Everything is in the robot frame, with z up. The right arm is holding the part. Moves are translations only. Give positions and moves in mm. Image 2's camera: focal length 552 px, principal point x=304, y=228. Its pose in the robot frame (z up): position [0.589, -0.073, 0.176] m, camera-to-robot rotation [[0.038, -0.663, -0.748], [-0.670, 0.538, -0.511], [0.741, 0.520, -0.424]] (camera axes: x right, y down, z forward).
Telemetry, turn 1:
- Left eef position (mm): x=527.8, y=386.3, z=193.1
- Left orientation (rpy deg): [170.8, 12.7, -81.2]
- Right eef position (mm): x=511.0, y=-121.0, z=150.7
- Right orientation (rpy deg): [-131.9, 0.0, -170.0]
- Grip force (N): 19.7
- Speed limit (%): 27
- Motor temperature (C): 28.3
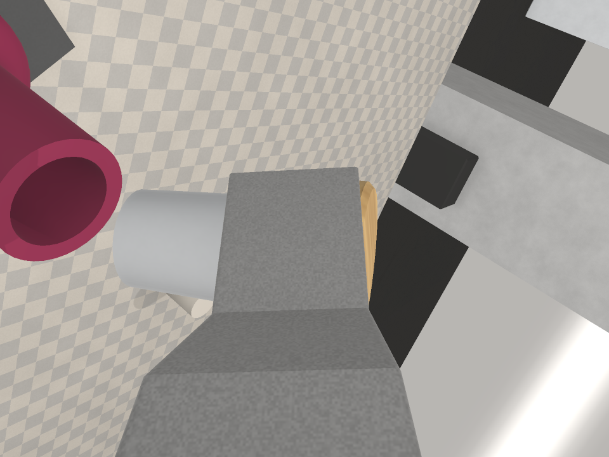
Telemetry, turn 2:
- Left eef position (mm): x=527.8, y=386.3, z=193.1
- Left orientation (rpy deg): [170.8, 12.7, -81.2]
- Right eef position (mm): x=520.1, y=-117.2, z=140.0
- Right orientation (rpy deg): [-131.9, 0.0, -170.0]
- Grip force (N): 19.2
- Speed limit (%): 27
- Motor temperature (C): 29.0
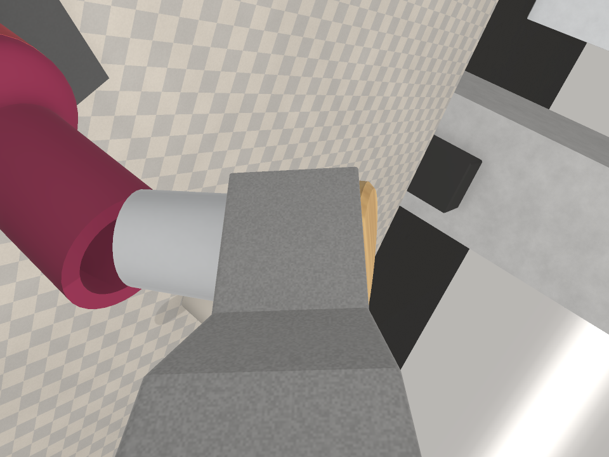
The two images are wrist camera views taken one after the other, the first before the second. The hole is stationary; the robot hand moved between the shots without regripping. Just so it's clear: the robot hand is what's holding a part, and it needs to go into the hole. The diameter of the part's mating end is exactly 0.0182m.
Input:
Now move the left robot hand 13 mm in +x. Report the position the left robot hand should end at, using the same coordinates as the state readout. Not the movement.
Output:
x=540.8, y=386.3, z=193.1
